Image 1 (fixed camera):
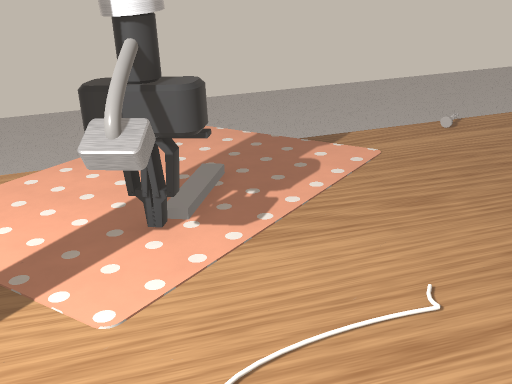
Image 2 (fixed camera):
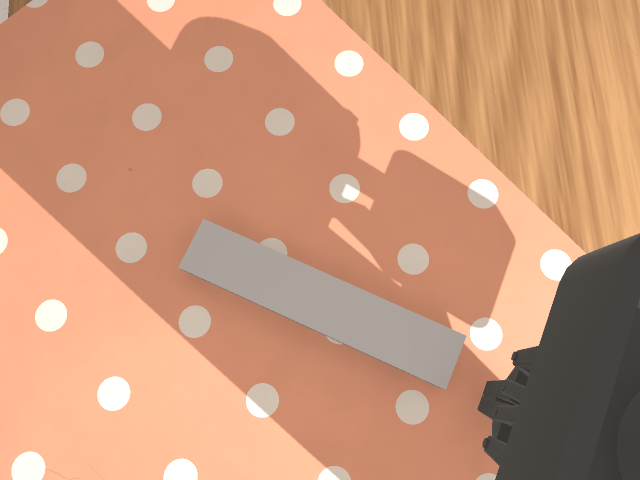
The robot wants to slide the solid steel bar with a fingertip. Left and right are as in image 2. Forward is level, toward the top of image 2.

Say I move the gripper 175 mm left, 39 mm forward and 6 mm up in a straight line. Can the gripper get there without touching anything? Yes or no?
No
